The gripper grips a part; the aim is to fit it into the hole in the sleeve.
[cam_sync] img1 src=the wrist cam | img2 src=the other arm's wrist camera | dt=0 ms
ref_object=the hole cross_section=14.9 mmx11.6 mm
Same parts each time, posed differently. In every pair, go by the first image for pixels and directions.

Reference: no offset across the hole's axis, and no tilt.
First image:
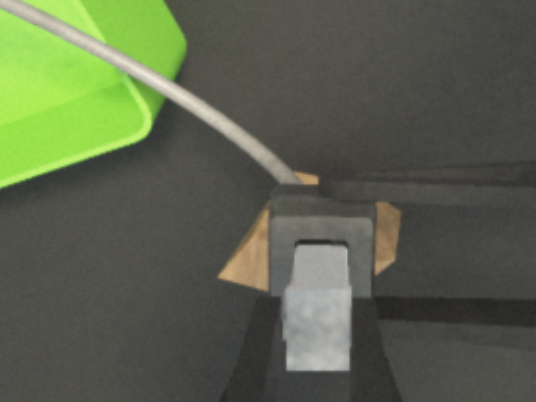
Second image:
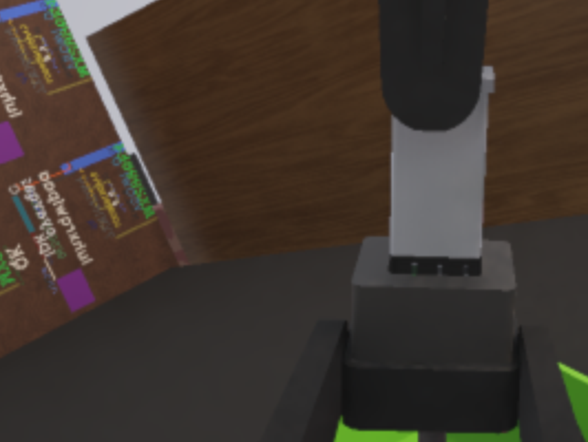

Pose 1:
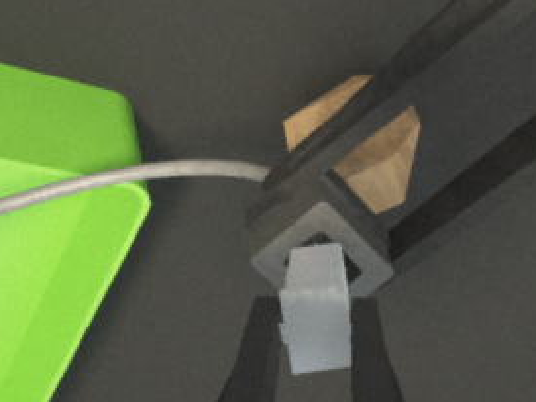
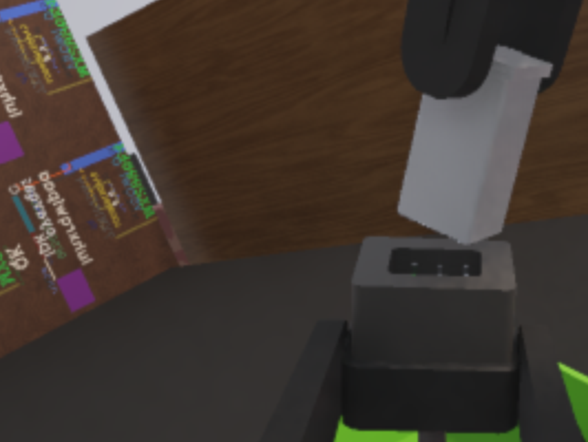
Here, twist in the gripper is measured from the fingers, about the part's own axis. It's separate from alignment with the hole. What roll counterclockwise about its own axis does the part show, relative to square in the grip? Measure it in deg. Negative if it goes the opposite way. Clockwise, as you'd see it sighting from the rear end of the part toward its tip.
+9
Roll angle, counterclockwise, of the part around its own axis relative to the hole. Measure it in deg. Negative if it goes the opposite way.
-33
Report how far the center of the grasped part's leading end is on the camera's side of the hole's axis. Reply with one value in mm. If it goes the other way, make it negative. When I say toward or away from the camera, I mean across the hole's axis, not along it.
+1.6
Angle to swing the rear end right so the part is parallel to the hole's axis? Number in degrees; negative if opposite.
+4
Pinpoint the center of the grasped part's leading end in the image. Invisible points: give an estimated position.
[319, 276]

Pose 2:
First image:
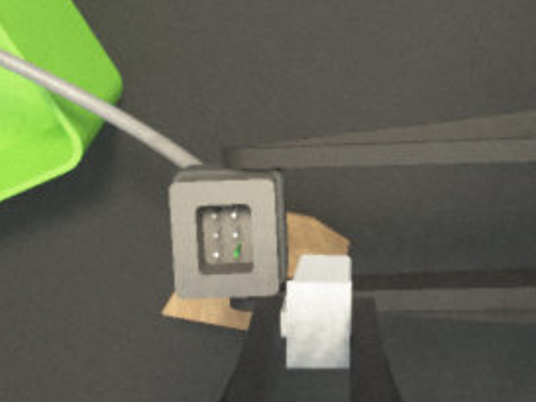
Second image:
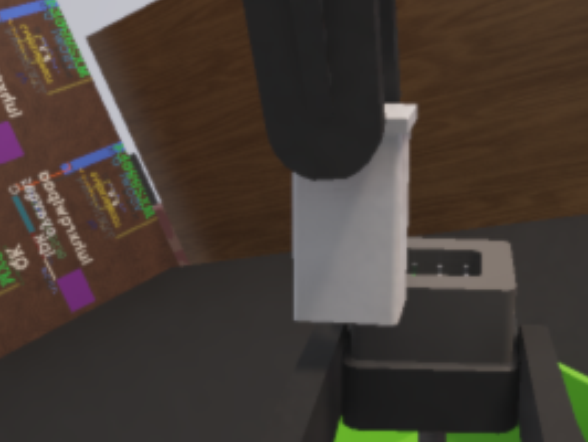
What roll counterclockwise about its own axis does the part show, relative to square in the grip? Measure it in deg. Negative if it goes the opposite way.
0
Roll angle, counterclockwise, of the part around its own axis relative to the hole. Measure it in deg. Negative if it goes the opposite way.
-3
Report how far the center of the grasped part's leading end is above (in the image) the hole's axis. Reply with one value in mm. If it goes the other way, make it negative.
-10.6
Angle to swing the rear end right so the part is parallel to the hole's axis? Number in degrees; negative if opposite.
+3
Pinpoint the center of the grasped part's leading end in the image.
[324, 287]
